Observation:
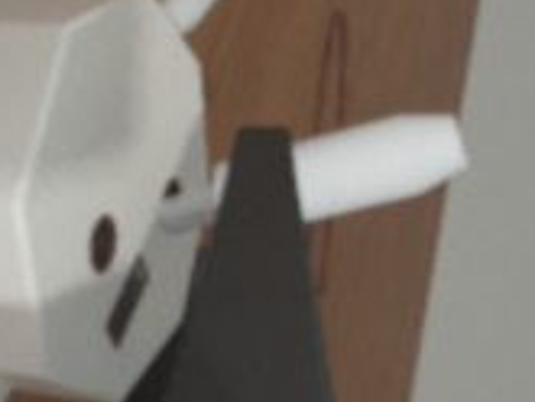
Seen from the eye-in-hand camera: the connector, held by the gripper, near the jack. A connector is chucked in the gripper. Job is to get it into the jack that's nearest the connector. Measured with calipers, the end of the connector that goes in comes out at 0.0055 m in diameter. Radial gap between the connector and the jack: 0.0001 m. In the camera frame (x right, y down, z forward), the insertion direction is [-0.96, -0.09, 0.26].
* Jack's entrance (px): (171, 203)
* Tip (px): (162, 218)
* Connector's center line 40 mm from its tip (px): (418, 151)
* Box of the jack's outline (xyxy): [164, 185, 178, 221]
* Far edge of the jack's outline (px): (178, 203)
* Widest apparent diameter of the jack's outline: 36 px
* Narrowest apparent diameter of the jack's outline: 14 px
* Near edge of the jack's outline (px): (164, 202)
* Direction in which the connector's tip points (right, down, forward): [-0.94, 0.24, 0.24]
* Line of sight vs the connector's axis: 68 degrees
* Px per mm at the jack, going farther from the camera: 2.5
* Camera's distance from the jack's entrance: 14.9 cm
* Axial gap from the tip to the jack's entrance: 0.8 mm
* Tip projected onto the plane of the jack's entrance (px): (158, 217)
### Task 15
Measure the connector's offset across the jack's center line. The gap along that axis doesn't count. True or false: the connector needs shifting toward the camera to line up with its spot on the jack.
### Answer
False
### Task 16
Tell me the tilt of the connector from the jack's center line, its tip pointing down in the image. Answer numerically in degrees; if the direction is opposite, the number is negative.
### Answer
+19
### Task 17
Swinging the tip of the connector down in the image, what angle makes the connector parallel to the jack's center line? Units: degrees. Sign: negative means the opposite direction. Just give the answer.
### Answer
-19
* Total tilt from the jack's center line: 19 degrees
